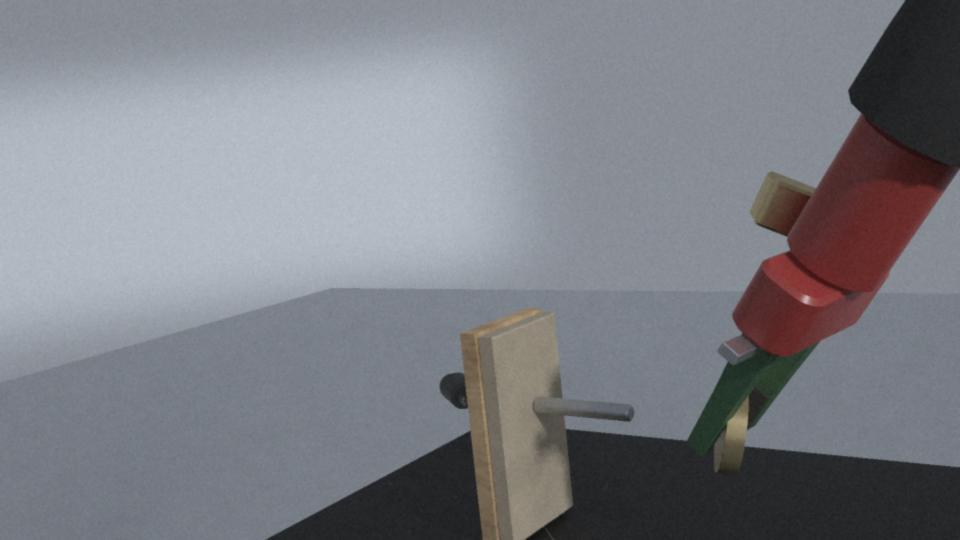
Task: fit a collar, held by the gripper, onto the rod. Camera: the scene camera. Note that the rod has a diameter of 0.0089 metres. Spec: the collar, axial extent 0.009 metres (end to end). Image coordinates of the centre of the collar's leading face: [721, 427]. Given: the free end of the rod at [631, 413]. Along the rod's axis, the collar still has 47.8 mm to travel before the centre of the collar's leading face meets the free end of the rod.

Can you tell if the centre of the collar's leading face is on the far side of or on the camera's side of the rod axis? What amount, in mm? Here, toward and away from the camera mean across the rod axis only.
far side, 2 mm

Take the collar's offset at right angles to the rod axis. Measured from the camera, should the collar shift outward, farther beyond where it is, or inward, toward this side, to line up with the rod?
Inward

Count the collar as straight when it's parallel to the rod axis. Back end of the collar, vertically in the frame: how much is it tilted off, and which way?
3°, down

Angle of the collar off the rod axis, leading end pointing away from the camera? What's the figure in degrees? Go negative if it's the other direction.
-30

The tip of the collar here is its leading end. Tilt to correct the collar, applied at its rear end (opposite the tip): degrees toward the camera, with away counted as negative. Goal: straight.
30°

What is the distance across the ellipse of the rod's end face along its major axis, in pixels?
13 px

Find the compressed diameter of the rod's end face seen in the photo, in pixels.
6 px

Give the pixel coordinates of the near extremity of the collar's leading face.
[726, 429]

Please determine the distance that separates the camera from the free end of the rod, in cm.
54.2 cm

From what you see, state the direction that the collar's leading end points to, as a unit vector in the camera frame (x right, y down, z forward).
[-0.98, -0.13, 0.13]

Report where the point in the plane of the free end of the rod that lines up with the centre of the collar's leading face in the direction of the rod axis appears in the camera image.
[633, 418]

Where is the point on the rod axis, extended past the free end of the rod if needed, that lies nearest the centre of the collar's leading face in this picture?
[719, 421]
